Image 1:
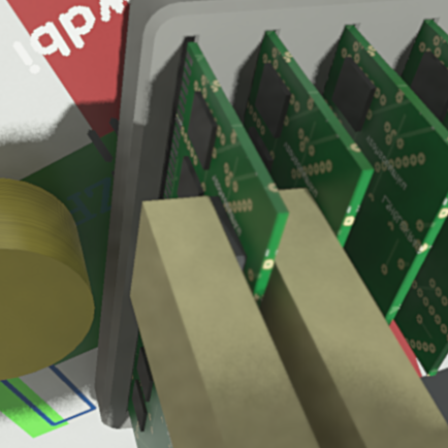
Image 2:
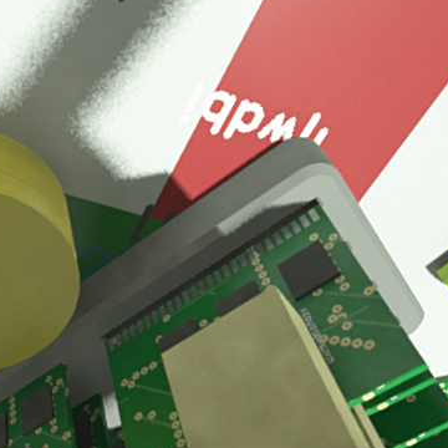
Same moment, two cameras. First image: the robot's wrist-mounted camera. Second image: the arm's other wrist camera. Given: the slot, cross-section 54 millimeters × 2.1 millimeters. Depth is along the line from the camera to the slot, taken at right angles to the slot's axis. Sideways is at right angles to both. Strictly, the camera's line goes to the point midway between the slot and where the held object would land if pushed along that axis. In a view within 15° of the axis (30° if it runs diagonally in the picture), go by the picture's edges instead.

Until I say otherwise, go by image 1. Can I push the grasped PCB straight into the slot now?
Yes. It's lined up and straight, so slide it straight in.
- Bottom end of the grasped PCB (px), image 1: (172, 161)
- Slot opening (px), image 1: (171, 157)
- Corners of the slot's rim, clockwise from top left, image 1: (184, 39), (196, 38), (161, 250), (152, 250)
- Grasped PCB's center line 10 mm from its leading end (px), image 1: (186, 193)
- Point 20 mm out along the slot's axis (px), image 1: (199, 225)
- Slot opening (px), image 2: (204, 276)
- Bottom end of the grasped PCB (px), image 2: (206, 279)
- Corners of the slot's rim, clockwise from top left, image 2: (102, 337), (315, 199), (319, 206), (108, 342)
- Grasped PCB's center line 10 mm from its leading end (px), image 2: (218, 309)
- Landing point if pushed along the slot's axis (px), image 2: (204, 275)
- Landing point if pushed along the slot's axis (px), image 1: (171, 157)
